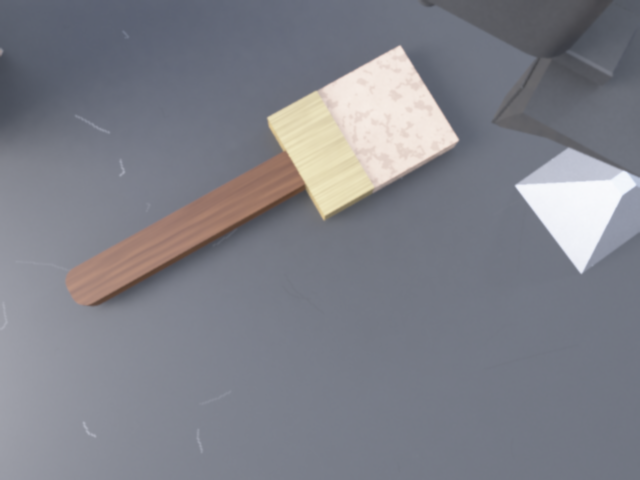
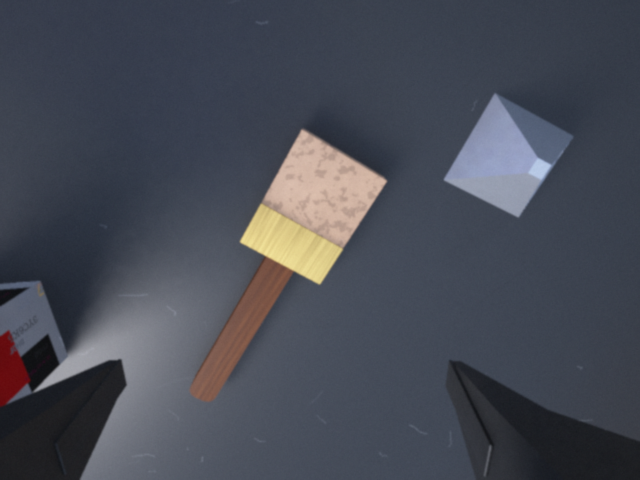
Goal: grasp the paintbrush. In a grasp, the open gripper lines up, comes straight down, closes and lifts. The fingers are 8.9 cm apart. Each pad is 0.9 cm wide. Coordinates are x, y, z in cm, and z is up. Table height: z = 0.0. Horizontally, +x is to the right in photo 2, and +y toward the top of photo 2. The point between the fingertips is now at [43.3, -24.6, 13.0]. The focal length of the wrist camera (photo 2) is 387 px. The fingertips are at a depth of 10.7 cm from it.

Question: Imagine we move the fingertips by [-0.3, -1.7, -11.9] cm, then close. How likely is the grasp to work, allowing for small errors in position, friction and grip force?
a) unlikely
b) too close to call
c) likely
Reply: b
